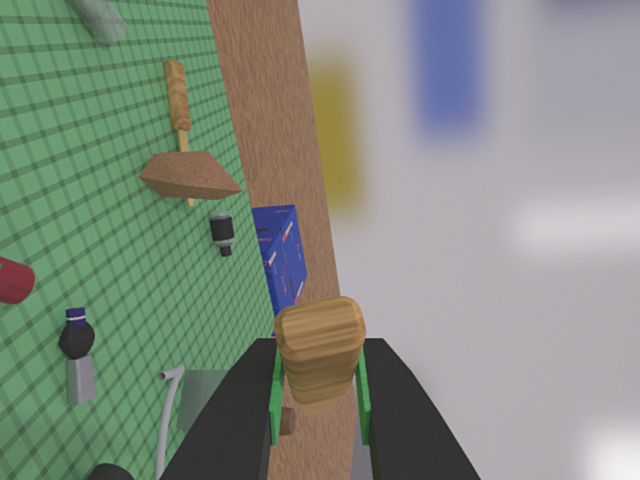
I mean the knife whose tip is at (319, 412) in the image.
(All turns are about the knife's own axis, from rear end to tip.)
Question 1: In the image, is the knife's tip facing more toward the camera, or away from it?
away
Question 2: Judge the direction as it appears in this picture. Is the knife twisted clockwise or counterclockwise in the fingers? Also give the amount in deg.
counterclockwise, 13 degrees
